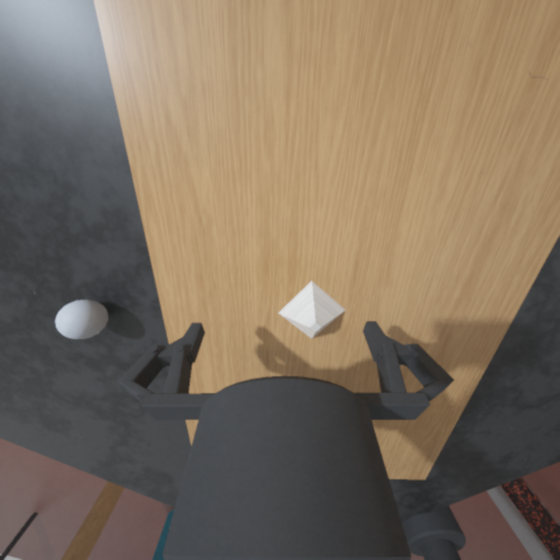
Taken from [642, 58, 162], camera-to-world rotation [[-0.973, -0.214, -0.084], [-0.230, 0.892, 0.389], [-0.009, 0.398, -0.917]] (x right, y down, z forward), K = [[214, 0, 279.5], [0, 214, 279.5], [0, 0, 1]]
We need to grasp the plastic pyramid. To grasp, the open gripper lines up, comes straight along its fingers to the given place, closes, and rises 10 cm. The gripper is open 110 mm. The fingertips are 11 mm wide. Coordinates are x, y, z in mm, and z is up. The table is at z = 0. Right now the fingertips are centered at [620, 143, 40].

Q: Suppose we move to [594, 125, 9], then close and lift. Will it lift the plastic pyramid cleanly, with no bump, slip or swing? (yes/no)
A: no

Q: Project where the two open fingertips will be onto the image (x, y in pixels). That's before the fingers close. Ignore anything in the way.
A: [251, 292] and [390, 291]
